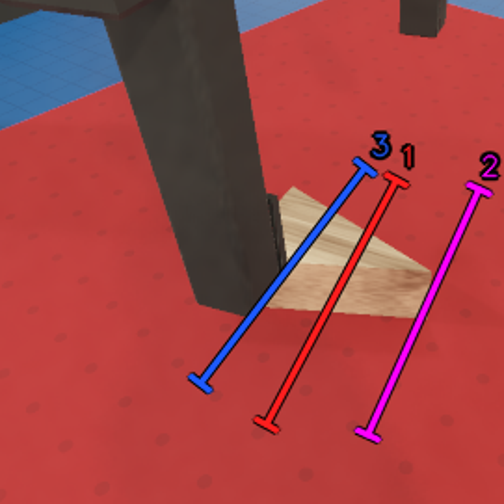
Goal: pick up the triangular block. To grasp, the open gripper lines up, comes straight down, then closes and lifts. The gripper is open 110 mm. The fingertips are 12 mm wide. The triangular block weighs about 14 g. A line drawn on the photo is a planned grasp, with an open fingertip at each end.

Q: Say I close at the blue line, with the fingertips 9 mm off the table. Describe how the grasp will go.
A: It's held firmly, and lifts cleanly.
